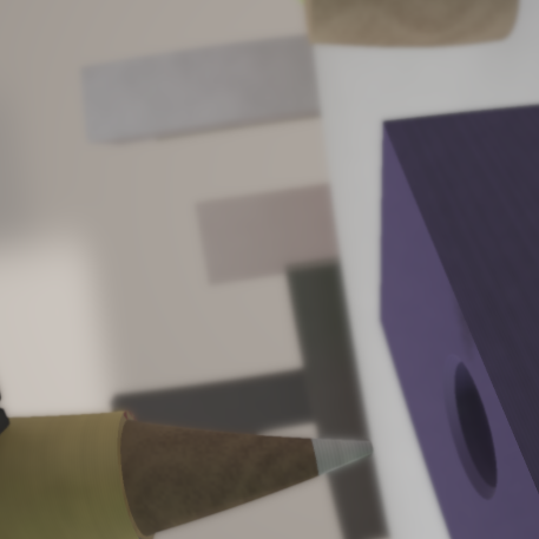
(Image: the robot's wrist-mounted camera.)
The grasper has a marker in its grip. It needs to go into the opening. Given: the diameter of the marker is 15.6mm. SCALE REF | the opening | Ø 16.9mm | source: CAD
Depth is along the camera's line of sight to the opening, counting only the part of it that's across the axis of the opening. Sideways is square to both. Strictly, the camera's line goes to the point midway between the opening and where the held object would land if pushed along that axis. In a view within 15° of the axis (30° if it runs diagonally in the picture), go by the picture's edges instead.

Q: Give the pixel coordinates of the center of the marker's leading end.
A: [372, 446]
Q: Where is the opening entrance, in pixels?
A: [467, 427]
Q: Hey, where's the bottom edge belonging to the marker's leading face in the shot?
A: [374, 453]
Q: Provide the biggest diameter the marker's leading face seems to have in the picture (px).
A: 13 px
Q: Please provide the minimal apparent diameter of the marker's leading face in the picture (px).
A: 2 px
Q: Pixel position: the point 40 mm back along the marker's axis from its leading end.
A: [33, 482]
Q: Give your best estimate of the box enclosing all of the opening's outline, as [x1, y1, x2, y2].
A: [445, 363, 492, 490]
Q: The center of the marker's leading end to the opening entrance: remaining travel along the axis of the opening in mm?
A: 12.5 mm
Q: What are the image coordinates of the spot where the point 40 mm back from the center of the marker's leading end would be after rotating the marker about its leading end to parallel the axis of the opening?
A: [45, 488]
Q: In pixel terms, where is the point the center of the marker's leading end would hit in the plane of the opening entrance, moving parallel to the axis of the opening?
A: [476, 421]
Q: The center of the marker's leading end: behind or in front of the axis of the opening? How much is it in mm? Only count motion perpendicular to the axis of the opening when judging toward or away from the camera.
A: In front, 4.8 mm
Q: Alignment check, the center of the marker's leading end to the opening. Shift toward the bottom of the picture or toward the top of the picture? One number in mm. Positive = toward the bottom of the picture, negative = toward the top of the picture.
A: 0.4
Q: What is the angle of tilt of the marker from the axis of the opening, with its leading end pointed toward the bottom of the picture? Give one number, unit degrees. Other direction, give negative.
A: 1
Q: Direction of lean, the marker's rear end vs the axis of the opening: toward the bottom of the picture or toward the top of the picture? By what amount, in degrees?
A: Up, 1°
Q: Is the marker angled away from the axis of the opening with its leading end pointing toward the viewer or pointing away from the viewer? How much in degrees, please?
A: Away, 5°
